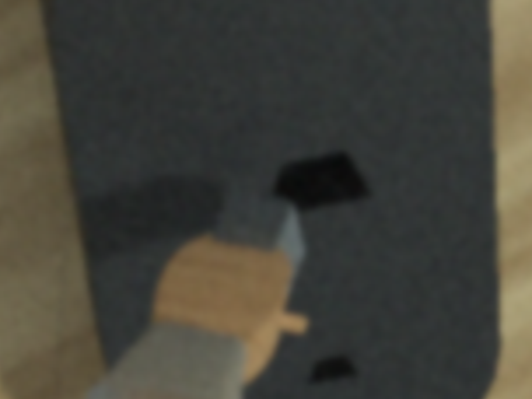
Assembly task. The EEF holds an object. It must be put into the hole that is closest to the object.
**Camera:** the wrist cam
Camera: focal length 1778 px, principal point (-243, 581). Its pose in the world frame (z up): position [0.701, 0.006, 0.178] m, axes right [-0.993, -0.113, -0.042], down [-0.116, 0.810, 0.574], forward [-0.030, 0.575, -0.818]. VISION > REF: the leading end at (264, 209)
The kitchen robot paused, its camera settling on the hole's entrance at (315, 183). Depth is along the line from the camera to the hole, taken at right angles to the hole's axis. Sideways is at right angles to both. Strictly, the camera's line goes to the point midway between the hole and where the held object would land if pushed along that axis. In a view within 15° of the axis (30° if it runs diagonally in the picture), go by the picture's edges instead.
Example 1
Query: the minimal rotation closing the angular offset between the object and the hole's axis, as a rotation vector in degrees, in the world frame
[8, -21, 0]

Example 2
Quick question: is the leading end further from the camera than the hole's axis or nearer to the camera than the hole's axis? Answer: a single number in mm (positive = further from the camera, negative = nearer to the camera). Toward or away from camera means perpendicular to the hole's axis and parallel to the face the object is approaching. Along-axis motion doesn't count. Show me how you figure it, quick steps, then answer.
Leading end at (264, 209), hole at (315, 183)
Gap along the axis ≈ 7.1 mm
Pushed straight in, it lands at (250, 178)
Its miss has a component of 34.8 px nearer to the camera
Scale that way ≈ 9.75 px/mm
Offset = 34.8 / 9.75 = 3.6 mm
=> -3.6

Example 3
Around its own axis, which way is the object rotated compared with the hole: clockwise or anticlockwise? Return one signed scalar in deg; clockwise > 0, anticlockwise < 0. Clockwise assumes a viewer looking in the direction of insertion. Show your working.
Across its leading end, its midline runs from (233, 203) to (296, 215)
Matched to the hole, that would run from (233, 211) to (296, 207)
So it's rolled about 15° clockwise
=> 15

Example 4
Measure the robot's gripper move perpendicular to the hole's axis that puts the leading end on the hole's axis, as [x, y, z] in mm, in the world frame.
[-6.1, -0.4, 0.0]

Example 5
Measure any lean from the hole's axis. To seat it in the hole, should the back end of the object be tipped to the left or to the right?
right

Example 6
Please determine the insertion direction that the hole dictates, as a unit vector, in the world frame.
[0.00, 0.00, -1.00]

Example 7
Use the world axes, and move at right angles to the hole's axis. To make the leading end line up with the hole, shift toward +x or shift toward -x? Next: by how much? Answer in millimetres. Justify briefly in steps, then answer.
Move to the right ≈ 4.9 mm, along [-0.77, -0.64, 0.00]
Move further from the camera ≈ 3.6 mm, along [-0.64, 0.77, 0.00]
x: 4.9 × -0.77 + 3.6 × -0.64 = -6.1 mm
=> 6.1 mm -x

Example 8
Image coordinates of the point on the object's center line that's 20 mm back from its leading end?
(214, 320)

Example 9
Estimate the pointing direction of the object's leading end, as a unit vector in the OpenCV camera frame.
[0.40, -0.60, 0.69]

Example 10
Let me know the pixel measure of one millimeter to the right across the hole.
11.6
